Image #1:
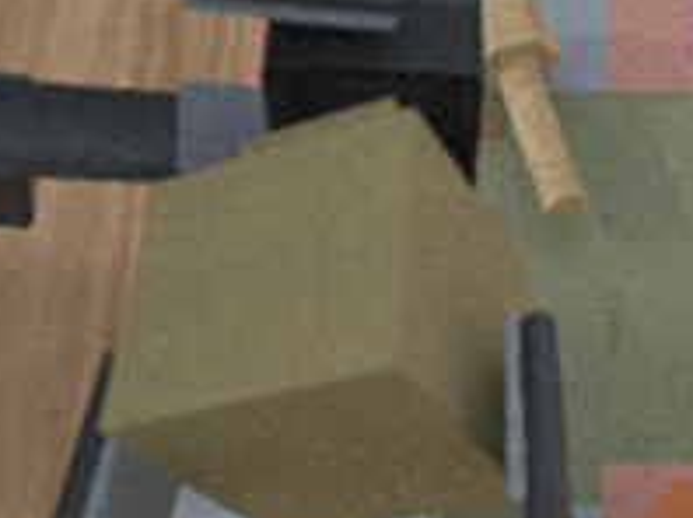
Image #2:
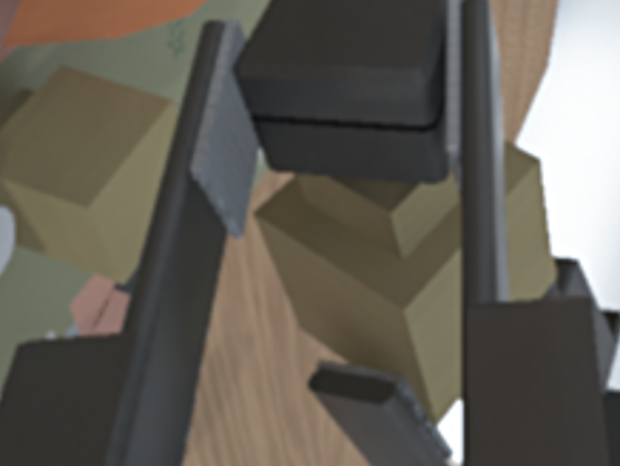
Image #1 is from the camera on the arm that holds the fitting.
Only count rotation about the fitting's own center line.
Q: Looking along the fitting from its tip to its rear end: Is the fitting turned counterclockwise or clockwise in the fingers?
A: clockwise
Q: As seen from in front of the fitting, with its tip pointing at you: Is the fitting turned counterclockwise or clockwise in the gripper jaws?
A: clockwise
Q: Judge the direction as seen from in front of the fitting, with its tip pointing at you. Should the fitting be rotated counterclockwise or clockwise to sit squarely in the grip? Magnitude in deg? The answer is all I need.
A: 17° counterclockwise
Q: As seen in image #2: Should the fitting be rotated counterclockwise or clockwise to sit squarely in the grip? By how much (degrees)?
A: 17° counterclockwise
